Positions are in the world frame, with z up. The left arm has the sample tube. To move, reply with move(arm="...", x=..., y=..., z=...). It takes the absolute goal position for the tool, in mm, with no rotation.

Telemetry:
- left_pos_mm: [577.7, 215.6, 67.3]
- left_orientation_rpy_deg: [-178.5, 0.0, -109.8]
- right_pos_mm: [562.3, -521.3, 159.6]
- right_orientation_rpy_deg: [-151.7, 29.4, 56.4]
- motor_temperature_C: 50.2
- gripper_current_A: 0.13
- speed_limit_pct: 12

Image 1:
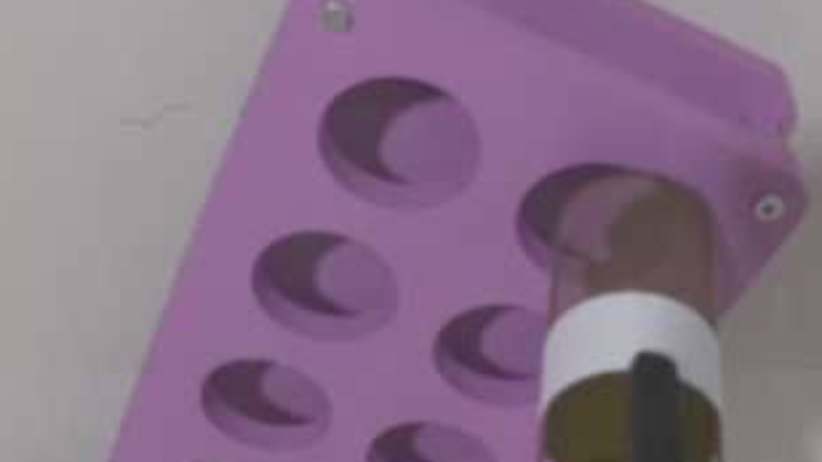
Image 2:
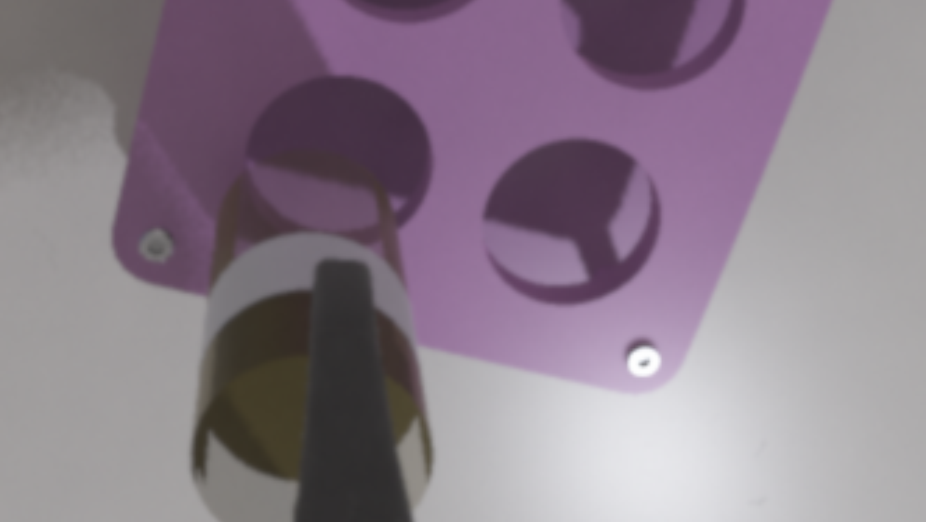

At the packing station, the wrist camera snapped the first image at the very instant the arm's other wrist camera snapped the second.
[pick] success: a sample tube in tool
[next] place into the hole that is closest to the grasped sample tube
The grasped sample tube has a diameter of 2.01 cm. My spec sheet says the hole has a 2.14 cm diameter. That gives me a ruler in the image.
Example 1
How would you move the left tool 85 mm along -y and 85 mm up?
move(arm="left", x=577.7, y=130.6, z=152.3)
